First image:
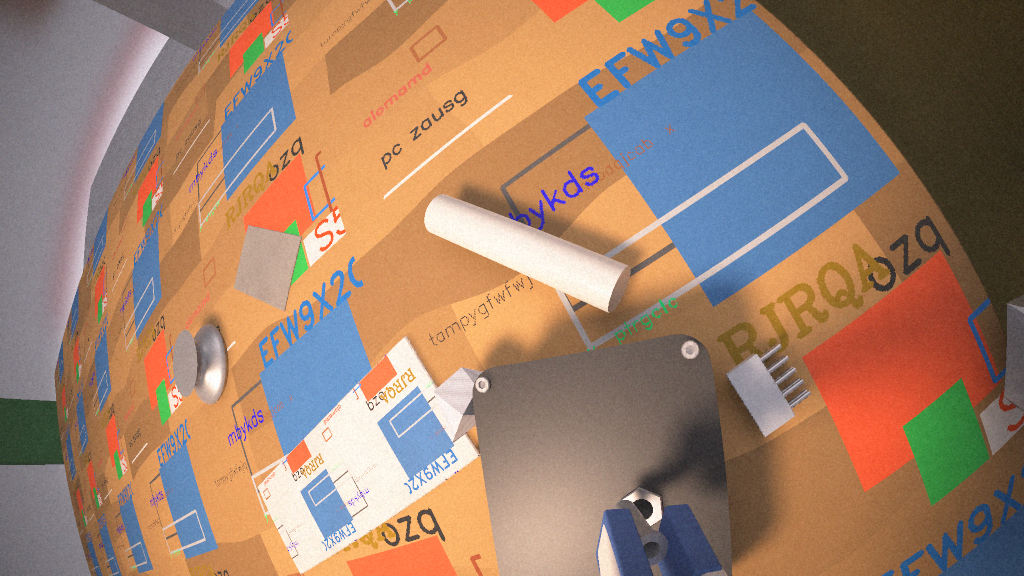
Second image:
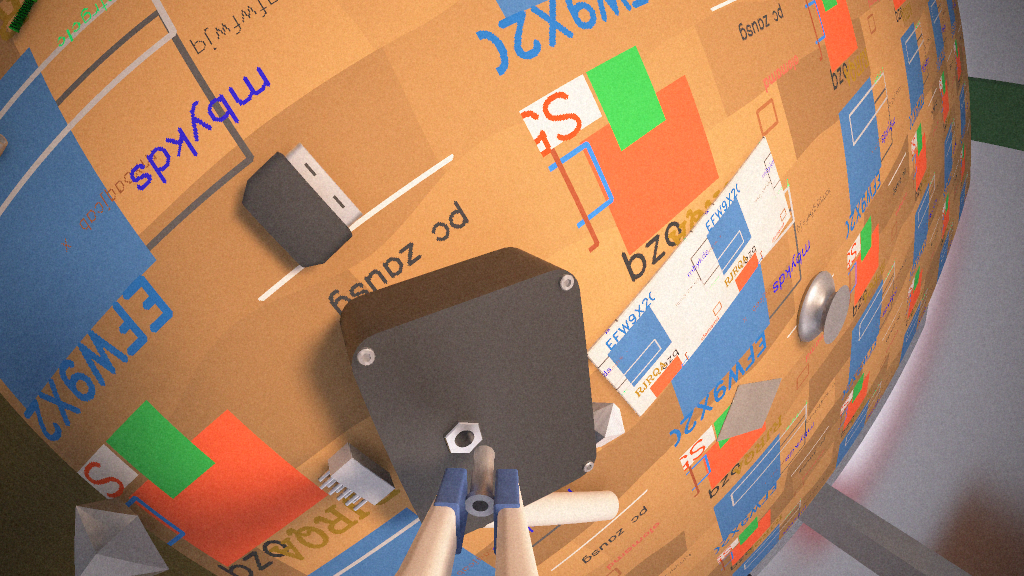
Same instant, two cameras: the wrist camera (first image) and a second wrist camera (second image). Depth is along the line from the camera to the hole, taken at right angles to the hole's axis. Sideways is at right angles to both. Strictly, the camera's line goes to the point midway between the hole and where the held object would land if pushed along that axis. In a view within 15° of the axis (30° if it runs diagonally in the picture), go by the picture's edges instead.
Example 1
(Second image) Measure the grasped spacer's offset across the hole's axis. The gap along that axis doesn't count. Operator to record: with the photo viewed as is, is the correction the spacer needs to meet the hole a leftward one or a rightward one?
Leftward

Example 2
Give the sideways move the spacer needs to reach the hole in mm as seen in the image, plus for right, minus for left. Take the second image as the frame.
-2.9 mm

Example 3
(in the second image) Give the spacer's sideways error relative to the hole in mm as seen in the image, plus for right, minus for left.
+2.9 mm

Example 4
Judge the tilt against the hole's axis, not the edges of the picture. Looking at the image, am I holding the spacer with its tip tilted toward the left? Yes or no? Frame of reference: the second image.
No

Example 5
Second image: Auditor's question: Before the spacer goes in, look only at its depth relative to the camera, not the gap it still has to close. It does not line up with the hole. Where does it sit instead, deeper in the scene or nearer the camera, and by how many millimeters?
Deeper in the scene, 3.6 mm

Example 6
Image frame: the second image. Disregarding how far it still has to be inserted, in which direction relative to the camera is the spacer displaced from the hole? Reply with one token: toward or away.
away

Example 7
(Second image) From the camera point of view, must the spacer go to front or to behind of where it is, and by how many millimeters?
To front, 3.6 mm

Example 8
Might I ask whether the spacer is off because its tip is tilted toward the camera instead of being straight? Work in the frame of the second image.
No

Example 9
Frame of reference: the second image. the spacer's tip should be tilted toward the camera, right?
yes
